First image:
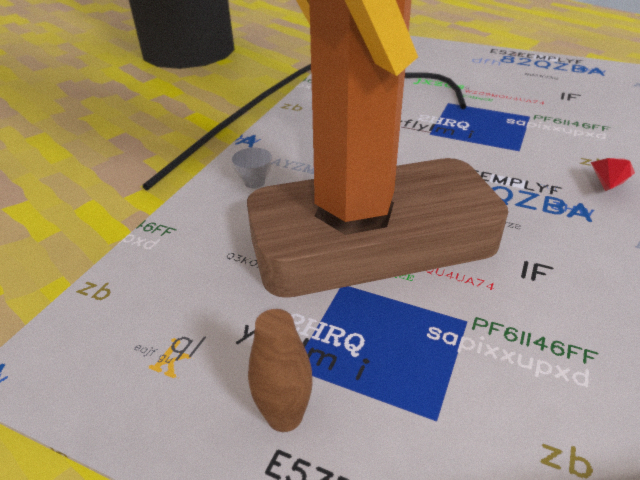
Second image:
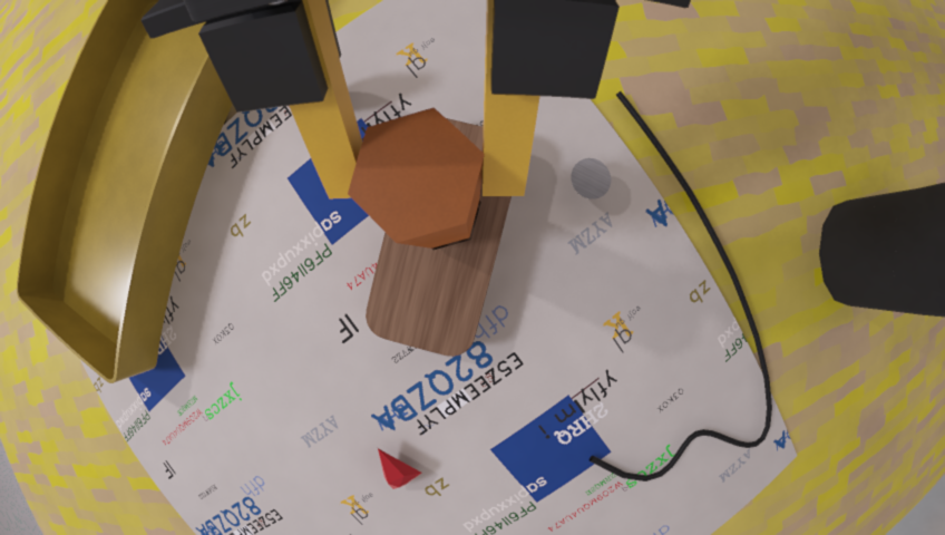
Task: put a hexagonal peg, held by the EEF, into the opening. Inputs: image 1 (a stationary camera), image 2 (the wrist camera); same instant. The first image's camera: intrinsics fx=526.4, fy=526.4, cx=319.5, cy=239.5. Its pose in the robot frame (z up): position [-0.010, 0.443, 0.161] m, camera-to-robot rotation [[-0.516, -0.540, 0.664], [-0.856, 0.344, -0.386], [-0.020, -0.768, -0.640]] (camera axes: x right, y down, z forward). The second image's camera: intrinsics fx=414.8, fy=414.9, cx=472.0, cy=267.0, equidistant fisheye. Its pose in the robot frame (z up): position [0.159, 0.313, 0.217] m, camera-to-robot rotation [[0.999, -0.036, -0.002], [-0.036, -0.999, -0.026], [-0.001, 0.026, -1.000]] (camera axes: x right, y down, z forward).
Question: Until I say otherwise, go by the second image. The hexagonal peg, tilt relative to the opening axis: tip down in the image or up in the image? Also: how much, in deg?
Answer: 0 degrees
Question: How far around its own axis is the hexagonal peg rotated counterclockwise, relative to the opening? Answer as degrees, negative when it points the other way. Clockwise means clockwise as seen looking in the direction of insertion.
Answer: 0
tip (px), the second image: (441, 209)
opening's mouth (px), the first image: (354, 209)
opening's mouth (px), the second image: (443, 212)
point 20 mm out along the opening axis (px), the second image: (439, 207)
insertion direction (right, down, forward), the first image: [0.02, 0.77, 0.64]
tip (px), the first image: (355, 197)
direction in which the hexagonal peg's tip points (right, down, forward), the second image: [0.00, -0.03, 1.00]
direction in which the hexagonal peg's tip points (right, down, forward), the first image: [0.02, 0.77, 0.64]
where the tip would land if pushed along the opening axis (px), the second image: (442, 211)
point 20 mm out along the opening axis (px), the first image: (355, 171)
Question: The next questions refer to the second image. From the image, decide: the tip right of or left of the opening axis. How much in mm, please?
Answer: left, 1 mm
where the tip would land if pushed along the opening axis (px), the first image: (354, 210)
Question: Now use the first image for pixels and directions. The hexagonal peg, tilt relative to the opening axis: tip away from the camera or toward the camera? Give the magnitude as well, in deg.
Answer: 0 degrees
